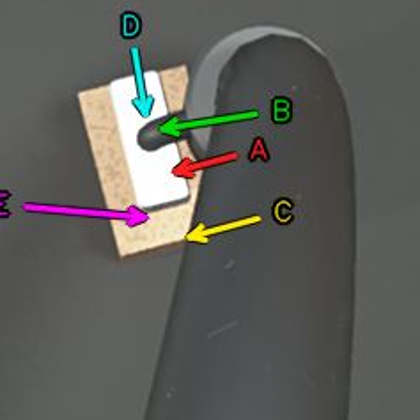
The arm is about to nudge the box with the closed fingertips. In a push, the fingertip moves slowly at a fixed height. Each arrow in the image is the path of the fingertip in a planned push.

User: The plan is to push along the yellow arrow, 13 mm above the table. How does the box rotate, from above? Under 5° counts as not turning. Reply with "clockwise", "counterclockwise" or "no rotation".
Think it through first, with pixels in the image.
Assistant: The push goes from (258, 218) to (189, 236).
In the image, it goes mostly left.
The center of mass is at (152, 169). Projected to the push's height, it's at (151, 175).
The push's line passes below the center of mass.
Pushing left, below the center of mass, turns it clockwise.
Answer: clockwise
